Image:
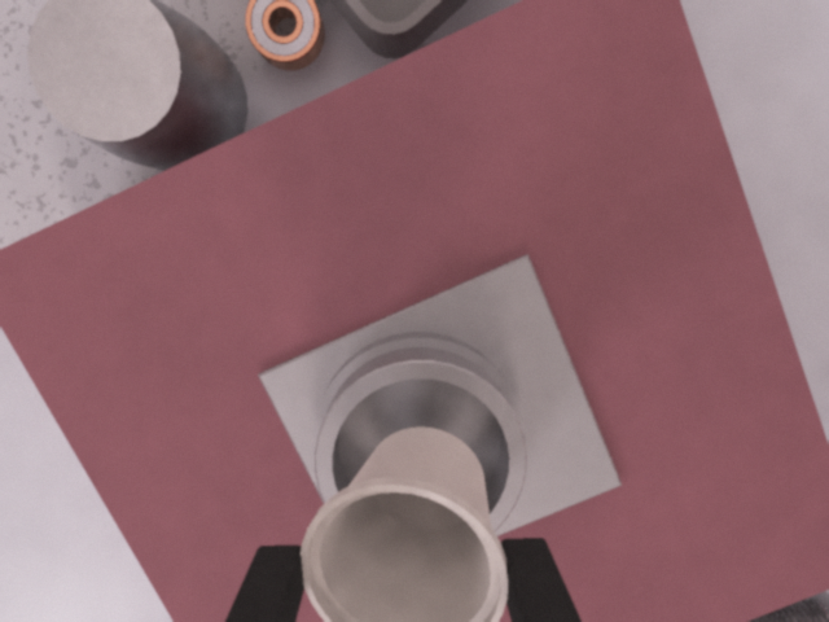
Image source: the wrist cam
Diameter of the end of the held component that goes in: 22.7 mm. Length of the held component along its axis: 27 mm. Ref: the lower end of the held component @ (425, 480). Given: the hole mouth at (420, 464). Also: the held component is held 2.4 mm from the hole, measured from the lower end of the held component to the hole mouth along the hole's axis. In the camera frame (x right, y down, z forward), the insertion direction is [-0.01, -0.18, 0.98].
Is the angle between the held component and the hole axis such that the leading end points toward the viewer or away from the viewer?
toward
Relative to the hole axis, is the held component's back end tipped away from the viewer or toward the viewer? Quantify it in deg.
away, 5 degrees
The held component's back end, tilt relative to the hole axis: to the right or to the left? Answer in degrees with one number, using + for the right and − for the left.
-10
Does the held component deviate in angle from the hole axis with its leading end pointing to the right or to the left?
right
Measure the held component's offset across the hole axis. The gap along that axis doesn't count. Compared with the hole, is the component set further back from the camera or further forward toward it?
Further back
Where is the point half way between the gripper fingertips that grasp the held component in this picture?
(402, 563)
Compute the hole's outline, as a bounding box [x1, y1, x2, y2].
[332, 378, 509, 545]
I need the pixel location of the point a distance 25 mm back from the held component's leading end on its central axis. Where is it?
(402, 570)
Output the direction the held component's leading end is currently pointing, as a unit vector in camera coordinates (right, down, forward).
[0.16, -0.28, 0.95]
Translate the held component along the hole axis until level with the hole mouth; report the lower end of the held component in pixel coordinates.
(424, 475)
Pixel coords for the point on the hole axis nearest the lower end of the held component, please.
(421, 469)
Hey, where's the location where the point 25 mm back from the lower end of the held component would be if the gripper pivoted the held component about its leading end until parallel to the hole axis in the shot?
(431, 556)
